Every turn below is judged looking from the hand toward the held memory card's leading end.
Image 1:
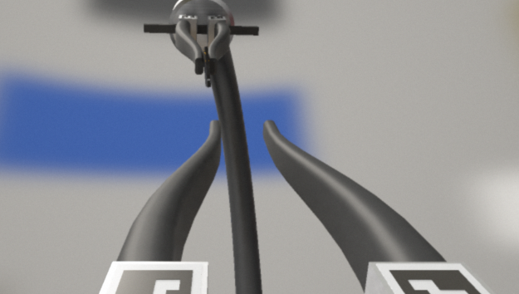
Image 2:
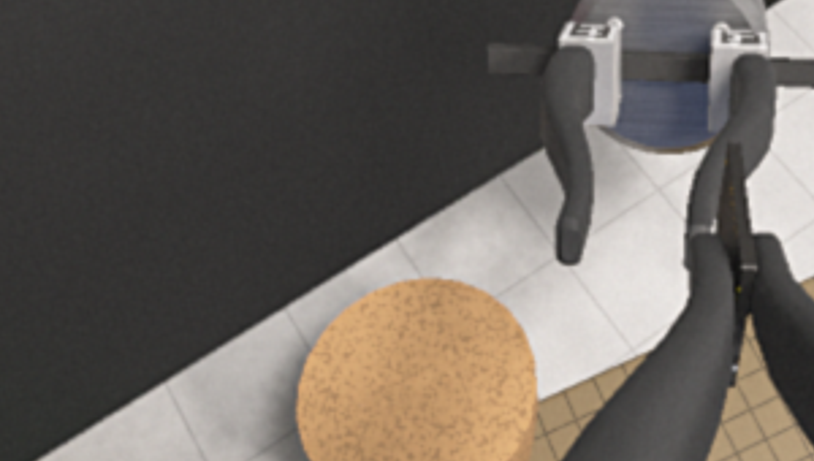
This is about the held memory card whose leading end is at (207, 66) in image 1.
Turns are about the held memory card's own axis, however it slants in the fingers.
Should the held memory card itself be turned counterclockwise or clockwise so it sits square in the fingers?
counterclockwise
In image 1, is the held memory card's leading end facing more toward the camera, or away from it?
toward
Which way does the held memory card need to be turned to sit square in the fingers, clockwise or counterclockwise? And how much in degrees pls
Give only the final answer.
counterclockwise, 5°
